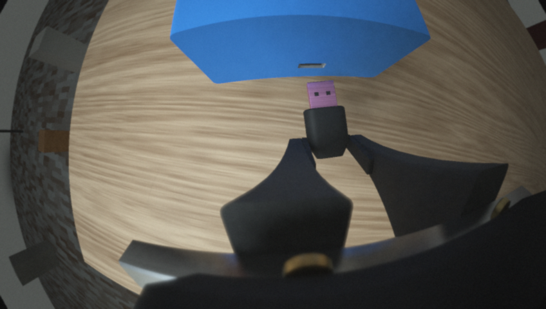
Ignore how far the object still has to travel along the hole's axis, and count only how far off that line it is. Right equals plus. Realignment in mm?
-2.4 mm

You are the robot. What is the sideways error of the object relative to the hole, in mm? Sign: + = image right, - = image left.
+2.4 mm

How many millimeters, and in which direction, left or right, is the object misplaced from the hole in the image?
2.4 mm, right

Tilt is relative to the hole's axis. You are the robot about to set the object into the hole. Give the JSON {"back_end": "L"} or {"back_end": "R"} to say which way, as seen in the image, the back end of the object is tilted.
{"back_end": "R"}
